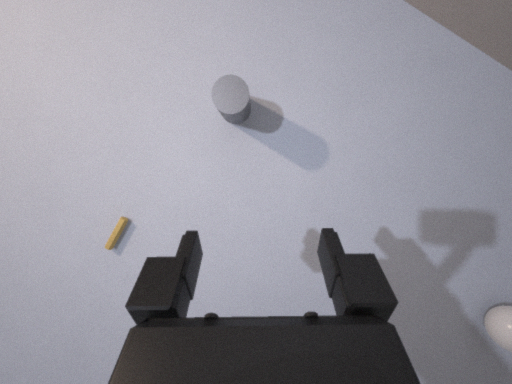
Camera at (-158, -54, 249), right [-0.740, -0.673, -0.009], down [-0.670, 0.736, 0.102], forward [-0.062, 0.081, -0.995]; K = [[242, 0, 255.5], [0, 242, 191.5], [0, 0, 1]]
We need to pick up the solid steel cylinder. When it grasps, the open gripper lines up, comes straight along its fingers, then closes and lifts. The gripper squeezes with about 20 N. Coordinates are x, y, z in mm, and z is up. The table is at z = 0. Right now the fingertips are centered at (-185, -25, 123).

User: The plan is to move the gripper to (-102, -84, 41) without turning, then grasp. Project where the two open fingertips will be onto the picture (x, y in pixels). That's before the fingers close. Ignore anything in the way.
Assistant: (194, 94) and (269, 93)

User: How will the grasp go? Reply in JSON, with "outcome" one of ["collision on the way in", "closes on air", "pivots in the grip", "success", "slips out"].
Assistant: {"outcome": "success"}

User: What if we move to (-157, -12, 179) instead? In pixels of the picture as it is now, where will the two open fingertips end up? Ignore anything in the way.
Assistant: (56, 268) and (265, 265)

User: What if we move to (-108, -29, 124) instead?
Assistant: (90, 137) and (213, 135)
